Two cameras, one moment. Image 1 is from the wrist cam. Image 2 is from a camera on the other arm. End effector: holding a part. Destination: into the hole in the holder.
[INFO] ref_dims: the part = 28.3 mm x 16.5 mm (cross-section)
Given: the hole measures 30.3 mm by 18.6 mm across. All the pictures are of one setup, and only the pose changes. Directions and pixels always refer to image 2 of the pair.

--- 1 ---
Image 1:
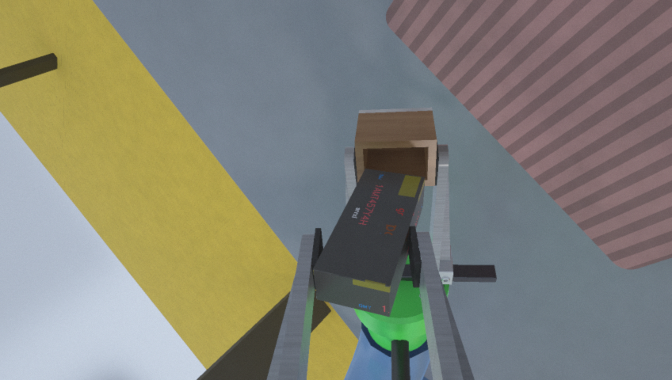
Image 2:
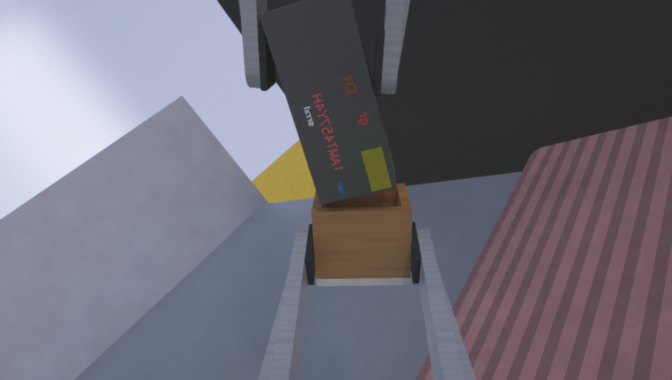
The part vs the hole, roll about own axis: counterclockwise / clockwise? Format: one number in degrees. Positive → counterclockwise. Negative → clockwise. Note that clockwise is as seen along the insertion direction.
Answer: -2
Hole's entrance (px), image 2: (361, 196)
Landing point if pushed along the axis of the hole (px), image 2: (359, 205)
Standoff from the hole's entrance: 7.4 mm

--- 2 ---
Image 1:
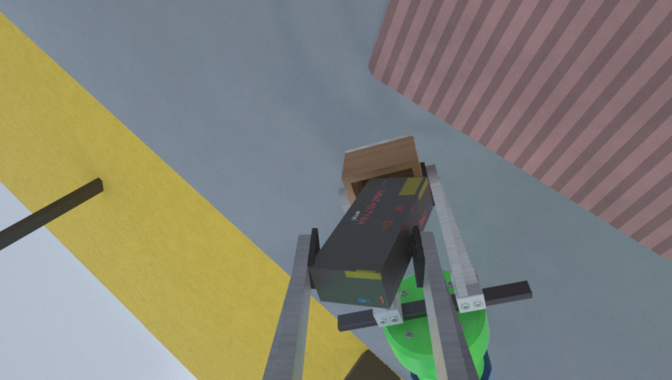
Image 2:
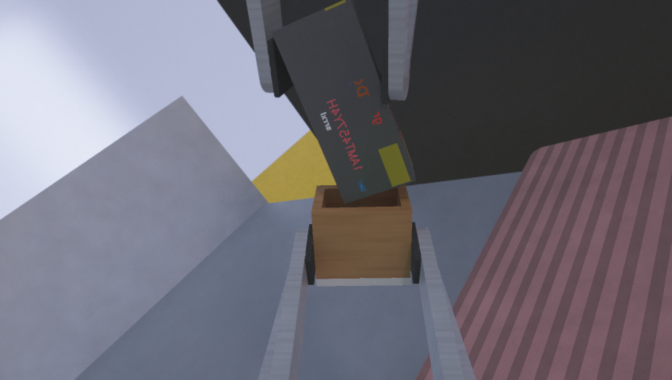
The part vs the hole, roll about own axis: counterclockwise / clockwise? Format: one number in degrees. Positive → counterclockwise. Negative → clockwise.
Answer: -3
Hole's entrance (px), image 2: (361, 196)
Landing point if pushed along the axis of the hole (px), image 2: (380, 196)
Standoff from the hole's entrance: 4.9 mm

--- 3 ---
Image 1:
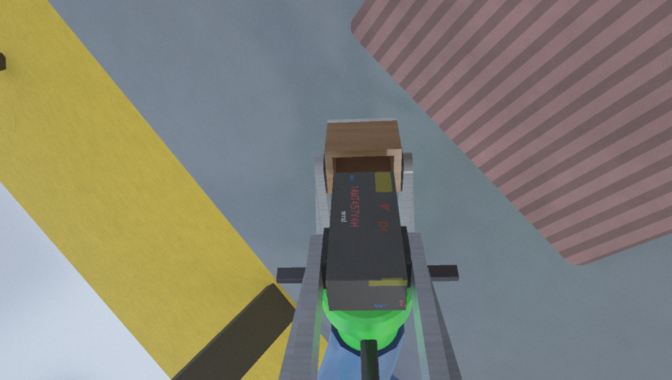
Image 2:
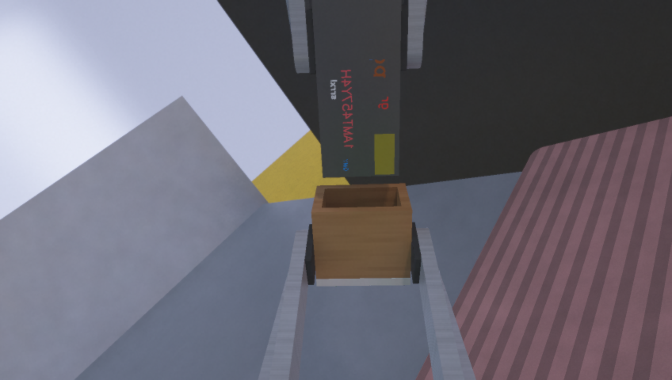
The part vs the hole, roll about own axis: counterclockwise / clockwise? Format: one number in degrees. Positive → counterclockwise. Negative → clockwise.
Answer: 0
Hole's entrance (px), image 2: (361, 196)
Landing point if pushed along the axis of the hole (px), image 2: (361, 196)
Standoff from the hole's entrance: 11.8 mm

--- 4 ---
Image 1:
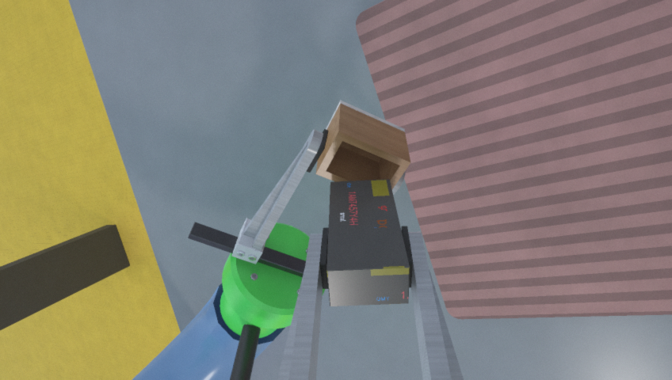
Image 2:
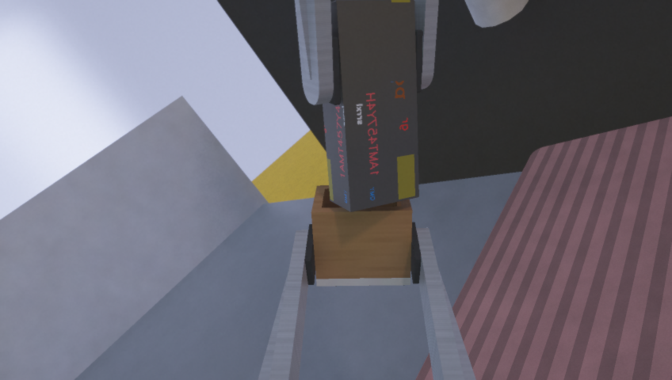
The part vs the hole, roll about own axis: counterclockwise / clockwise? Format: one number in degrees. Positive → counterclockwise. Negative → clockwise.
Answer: 28
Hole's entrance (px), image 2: (361, 196)
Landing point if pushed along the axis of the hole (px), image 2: (374, 209)
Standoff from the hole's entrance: 4.4 mm
